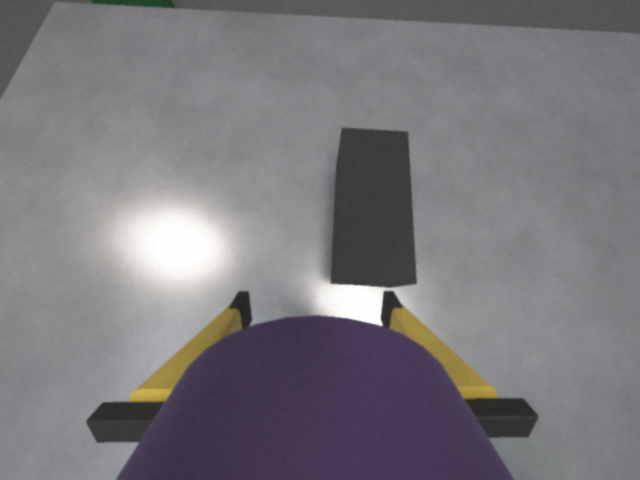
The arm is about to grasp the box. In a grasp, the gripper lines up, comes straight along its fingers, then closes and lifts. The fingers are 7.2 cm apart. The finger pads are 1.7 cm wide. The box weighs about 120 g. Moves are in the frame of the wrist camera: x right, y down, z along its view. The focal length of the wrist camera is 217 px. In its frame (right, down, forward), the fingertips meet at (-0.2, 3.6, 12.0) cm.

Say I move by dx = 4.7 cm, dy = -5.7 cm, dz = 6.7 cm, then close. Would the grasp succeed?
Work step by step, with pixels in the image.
Open fingertips: (330, 216) and (413, 216)
Their height above the table: 4.6 cm
Way in: clear.
The fingers overlap it by 2.1 cm from their tips.
Width at the pads: 6.1 cm
Once gripped, the pads press on it head-on.
Weight: about 120 g
Center of mass: (367, 211)
The pads can hold that.
Answer: Yes.
